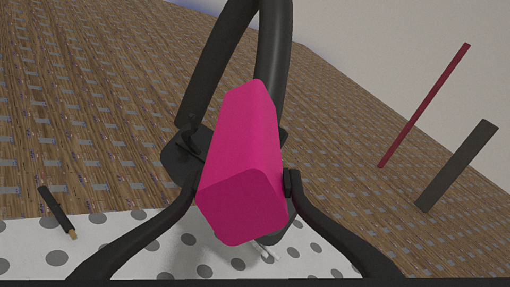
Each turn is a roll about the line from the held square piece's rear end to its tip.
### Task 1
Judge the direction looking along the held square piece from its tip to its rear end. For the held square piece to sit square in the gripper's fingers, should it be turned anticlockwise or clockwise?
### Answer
Anticlockwise
